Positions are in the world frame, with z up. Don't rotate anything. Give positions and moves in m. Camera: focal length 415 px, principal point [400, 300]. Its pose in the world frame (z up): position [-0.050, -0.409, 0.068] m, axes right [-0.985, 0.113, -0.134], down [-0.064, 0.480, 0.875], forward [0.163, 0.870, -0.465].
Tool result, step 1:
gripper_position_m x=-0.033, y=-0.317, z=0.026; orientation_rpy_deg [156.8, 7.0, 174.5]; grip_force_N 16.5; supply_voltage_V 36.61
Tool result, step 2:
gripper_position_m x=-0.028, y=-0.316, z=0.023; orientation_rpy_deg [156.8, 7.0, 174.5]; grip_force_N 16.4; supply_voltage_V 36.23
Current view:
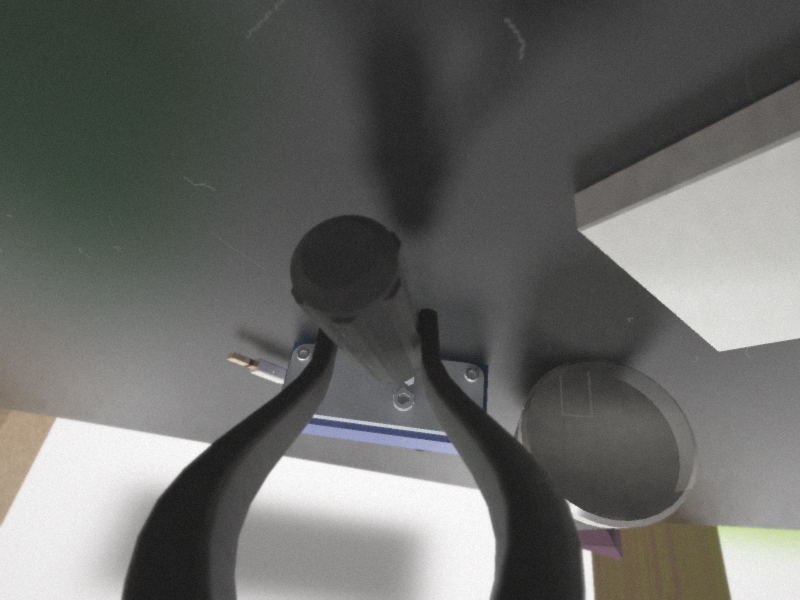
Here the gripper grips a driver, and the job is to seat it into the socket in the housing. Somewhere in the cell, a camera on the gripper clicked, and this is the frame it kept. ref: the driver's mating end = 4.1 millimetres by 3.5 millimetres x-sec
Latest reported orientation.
[156.8, 7.0, 174.5]

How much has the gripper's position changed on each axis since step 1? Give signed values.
x=0.005, y=0.001, z=-0.003

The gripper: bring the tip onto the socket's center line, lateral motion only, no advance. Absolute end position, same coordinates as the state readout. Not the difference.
x=-0.026, y=-0.316, z=0.025
